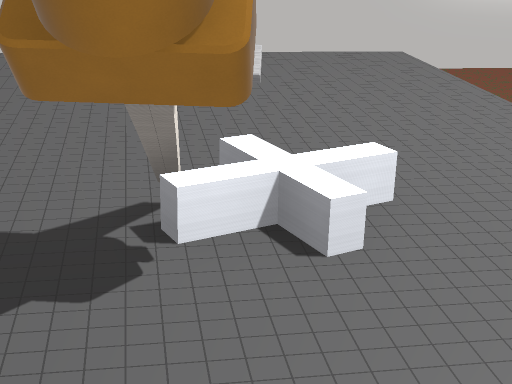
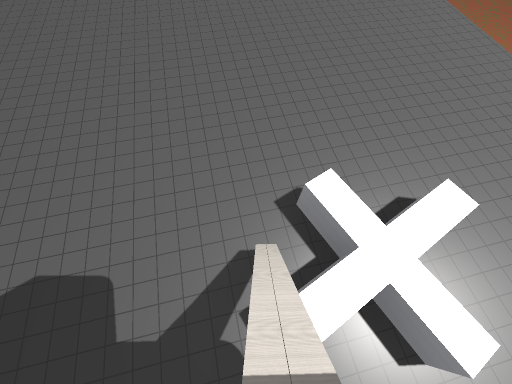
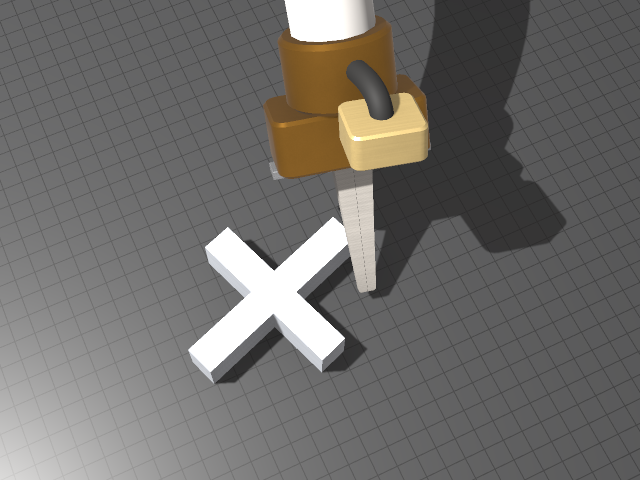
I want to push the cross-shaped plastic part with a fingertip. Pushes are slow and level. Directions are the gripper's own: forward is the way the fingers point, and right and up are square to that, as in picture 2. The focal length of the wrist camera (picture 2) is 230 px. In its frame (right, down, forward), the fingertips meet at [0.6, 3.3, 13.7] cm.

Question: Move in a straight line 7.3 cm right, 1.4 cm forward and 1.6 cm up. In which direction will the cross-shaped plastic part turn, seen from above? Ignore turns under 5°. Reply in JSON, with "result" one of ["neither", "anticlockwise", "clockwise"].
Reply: {"result": "clockwise"}

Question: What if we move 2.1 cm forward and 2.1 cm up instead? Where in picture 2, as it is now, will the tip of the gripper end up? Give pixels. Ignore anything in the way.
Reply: [263, 203]

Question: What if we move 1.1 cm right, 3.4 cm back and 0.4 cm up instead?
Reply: [295, 274]
